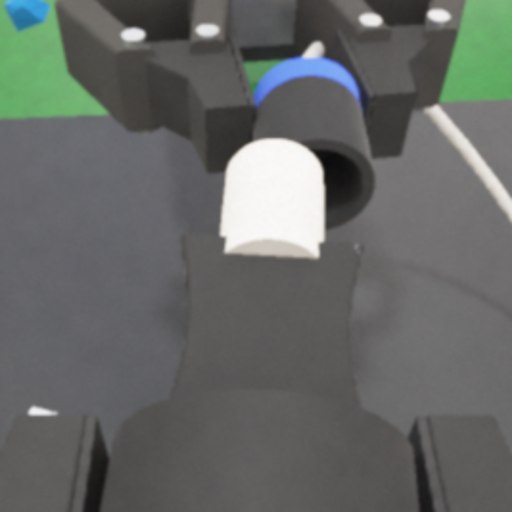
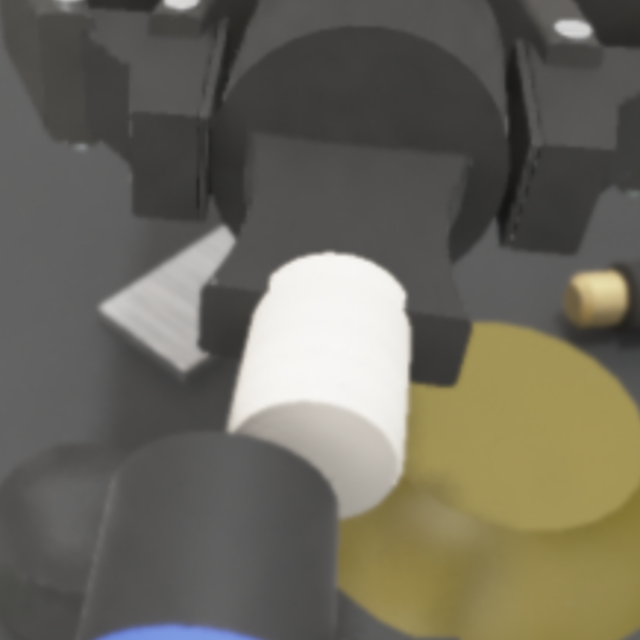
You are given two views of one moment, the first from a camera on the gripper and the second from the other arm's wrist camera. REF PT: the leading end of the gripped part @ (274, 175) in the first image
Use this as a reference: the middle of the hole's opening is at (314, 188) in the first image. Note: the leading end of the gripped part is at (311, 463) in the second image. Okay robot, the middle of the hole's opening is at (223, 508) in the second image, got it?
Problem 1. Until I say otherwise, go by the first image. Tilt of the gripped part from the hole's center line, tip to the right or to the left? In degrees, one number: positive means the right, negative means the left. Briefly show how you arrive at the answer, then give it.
Tip at (274, 175)
50 mm back along its center line: (262, 449)
If it were straight, that would be at (289, 437)
The difference has a component of 29.1 px to the left
At about 7.98 px/mm, that's 29.1 / 7.98 = 3.6 mm
Its tail end leans asin(3.6 / 50) = 4° that way, so its tip points to the right
Final answer: 4
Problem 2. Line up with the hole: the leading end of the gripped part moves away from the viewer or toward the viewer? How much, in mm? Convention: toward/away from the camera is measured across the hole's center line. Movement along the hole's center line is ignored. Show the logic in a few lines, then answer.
The first image: tip at (274, 175), hole at (314, 188)
The second image: tip at (311, 463), hole at (223, 508)
Let g be the gap along the axis, d the offset away from the first image's camera, and s the offset to the right in the first image
s ≈ -6.8 mm
In the first image it looks -3.2 mm out along the axis: 0.66 g + 0.75 d + 0.03 s = -3.2
In the second image it looks 5.1 mm out along the axis: 0.79 g - 0.6 d + 0.07 s = 5.1
Solving: g = 2.4 mm, d = -6.1 mm
Final answer: 6.1 mm away
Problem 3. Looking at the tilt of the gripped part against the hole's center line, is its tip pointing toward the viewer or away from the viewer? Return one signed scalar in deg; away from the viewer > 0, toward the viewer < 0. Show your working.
If it were straight, the gripped part would be seen about 40° from end-on
It's seen about 43° from end-on
Its tail end leans 43 - 40 = 3° away from the viewer, so its tip points toward the viewer
Final answer: -3
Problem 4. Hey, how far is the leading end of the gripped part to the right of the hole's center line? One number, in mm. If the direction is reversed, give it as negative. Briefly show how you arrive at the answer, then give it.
Tip at (274, 175), hole at (314, 188)
Gap along the axis ≈ 2.4 mm
Pushed straight in, it lands at (274, 166)
Its miss has a component of 38.5 px to the left
Scale that way ≈ 5.69 px/mm
Offset = 38.5 / 5.69 = 6.8 mm
Final answer: -6.8
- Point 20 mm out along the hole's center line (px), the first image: (324, 271)
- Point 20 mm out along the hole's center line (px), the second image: (242, 360)
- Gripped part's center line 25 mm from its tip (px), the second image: (335, 299)
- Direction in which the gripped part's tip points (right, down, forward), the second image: [-0.19, 0.70, -0.69]
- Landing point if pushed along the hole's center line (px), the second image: (310, 483)
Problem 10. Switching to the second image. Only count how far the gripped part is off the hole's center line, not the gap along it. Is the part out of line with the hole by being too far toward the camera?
Yes
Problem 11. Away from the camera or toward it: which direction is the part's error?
Toward the camera.
